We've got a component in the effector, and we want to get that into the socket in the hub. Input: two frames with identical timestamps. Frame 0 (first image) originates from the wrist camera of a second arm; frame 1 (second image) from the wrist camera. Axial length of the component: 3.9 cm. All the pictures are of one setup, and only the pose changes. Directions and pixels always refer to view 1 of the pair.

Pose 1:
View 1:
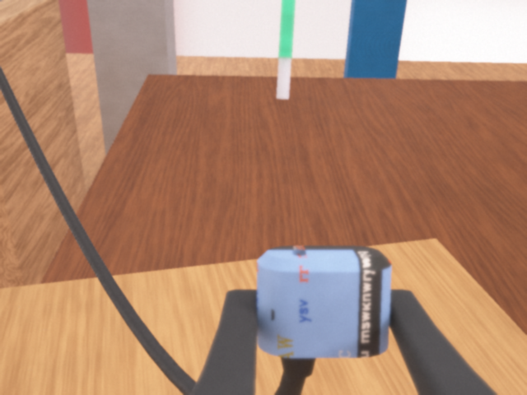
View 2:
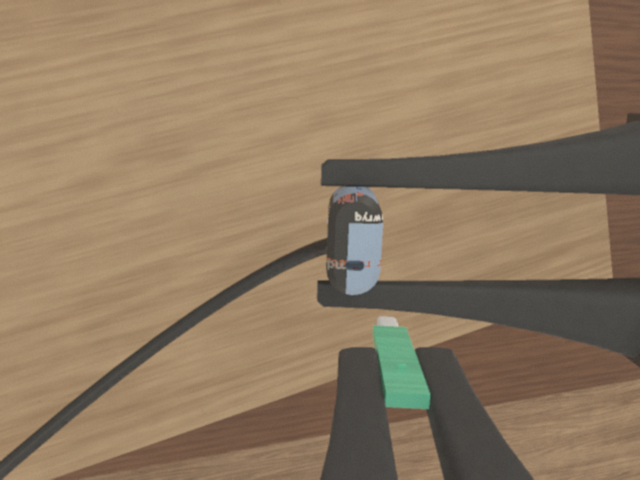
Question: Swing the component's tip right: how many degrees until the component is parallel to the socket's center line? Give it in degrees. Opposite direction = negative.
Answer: 3

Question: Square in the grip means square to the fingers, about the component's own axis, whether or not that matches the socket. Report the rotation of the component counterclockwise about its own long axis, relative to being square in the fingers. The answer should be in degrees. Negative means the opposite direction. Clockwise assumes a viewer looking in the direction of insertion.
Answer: -3

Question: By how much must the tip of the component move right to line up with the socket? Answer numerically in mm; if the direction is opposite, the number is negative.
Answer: 3
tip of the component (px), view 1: (282,98)
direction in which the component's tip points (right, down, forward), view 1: [-0.05, 0.99, 0.16]

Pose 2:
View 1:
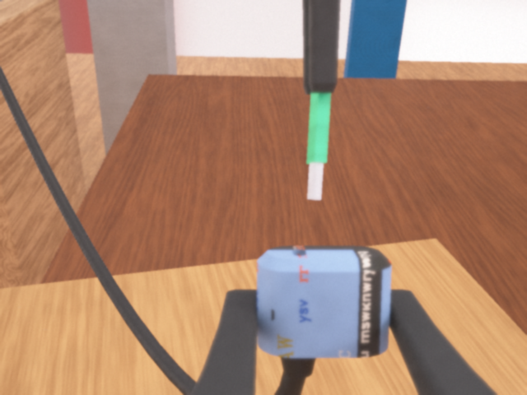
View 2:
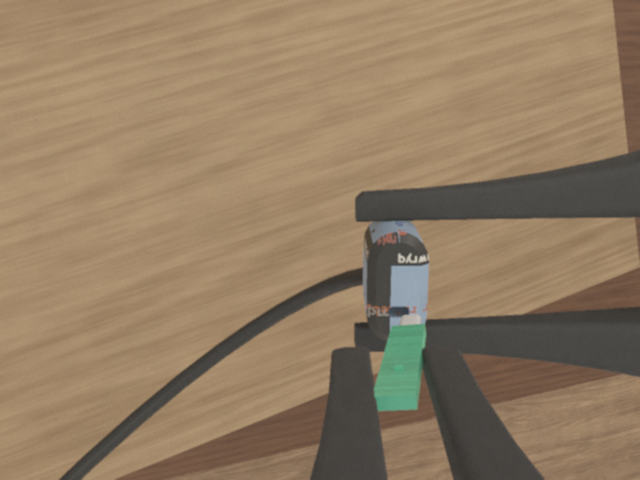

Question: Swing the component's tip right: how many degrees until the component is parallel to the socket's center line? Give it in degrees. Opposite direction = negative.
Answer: 3

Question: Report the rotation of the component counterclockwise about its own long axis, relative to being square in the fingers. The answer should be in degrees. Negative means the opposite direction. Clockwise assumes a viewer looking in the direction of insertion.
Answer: 8

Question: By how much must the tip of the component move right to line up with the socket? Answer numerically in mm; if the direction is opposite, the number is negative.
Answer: -3
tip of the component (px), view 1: (314,199)
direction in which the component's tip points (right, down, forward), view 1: [-0.06, 1.00, -0.01]
